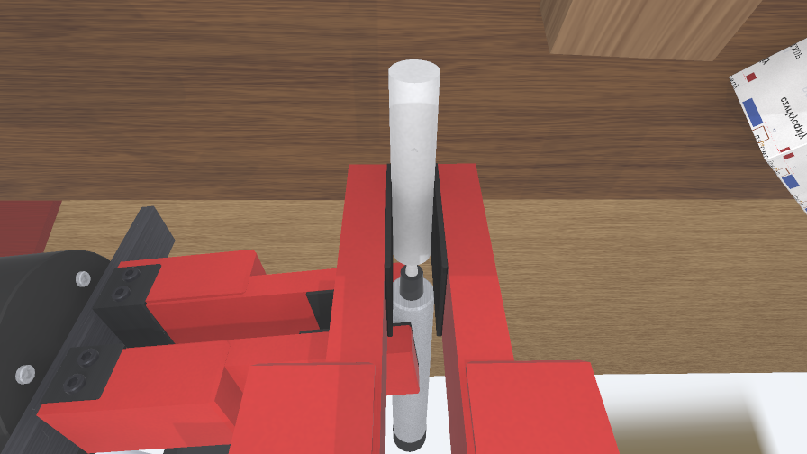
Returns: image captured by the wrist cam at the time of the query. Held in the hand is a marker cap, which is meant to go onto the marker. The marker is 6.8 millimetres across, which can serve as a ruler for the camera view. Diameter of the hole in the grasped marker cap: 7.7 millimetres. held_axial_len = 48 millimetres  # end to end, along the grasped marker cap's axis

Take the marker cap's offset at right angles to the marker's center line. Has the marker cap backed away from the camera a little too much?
No

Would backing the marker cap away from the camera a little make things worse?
No
